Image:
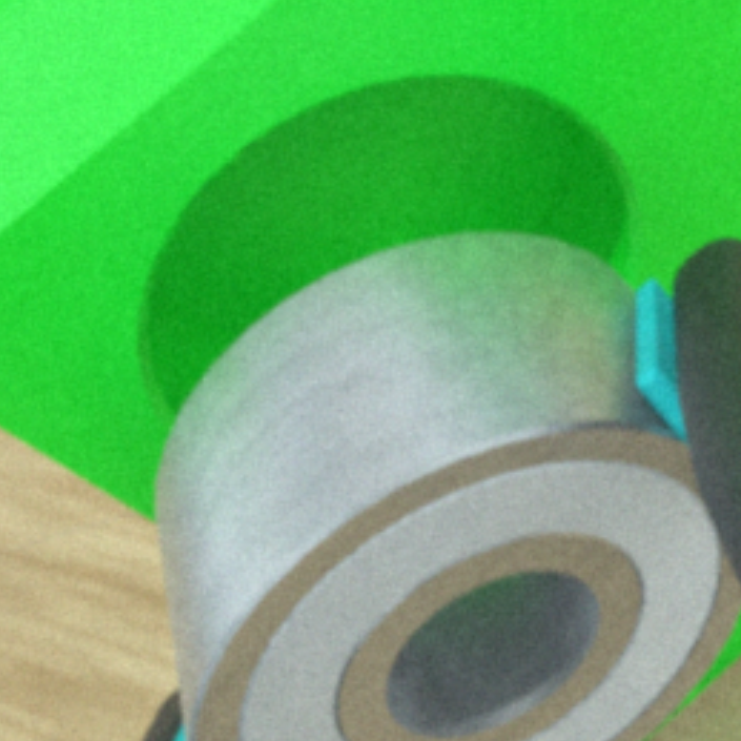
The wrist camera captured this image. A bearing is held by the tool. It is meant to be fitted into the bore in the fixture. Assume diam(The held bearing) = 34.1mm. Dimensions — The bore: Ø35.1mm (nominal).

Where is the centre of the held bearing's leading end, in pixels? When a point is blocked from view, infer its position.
(422, 440)
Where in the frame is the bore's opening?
(405, 297)
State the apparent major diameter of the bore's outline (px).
509 px
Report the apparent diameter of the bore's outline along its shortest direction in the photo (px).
379 px
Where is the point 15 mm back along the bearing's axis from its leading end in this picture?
(489, 637)
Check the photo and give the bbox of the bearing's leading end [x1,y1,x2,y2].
[157, 232, 655, 630]
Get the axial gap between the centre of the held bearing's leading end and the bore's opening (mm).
9 mm
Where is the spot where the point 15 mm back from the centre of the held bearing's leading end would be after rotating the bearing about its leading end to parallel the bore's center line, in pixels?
(480, 629)
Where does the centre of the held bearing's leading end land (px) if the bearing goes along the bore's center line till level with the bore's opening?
(393, 347)
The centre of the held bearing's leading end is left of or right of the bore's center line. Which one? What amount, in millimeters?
Left, 2 mm
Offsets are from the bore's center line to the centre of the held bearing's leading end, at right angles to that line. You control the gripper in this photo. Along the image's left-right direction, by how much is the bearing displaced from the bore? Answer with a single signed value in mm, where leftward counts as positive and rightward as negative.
+2 mm
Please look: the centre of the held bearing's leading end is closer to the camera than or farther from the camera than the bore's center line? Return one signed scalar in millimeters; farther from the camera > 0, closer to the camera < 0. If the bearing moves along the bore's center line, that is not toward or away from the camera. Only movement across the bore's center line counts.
4
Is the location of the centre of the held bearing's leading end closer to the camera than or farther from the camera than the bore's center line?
Farther
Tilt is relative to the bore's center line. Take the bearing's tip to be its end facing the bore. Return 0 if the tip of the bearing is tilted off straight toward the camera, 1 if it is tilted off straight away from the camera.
0
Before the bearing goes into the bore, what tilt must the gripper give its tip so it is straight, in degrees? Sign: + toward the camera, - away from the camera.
-4°
